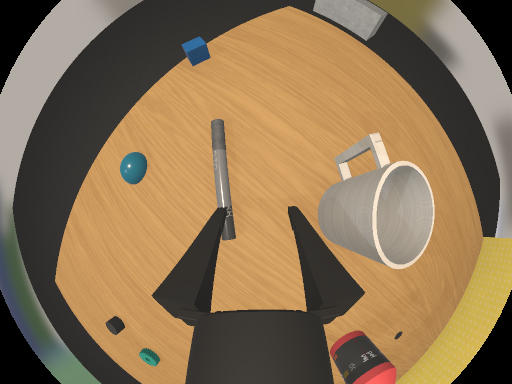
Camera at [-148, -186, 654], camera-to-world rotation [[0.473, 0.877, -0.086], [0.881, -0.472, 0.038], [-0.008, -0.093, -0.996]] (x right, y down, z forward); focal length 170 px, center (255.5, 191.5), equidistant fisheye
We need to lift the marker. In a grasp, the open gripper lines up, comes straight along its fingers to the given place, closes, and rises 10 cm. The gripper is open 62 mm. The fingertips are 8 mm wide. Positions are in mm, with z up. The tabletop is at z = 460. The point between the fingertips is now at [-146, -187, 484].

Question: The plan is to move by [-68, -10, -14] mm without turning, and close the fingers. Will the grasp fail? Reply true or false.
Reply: false

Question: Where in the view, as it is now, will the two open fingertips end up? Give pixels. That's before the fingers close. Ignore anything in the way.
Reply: [195, 161] and [248, 159]

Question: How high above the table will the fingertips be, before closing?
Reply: 9 mm
